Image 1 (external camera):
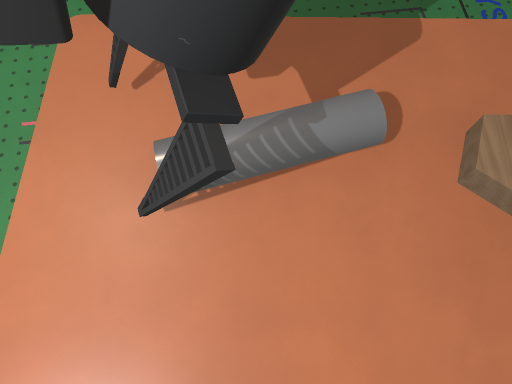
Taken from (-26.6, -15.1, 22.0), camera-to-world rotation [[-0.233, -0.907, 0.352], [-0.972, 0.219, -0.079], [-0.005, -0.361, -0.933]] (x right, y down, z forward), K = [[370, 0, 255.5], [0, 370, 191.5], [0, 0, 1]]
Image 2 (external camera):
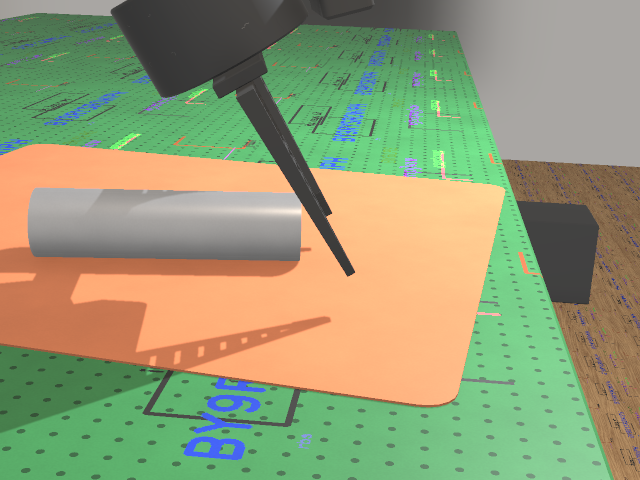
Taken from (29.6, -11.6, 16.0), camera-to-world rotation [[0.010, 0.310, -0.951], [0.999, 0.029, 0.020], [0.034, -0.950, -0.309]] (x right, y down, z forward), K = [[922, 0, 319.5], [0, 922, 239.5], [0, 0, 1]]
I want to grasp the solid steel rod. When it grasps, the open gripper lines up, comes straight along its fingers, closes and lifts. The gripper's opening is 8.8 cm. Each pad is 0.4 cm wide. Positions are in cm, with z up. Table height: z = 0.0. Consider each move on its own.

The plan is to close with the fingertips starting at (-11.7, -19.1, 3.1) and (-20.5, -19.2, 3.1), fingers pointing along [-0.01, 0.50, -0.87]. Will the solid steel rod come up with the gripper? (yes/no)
no

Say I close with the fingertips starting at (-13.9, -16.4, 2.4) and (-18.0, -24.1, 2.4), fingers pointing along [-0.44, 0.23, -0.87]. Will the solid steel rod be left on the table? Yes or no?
Yes
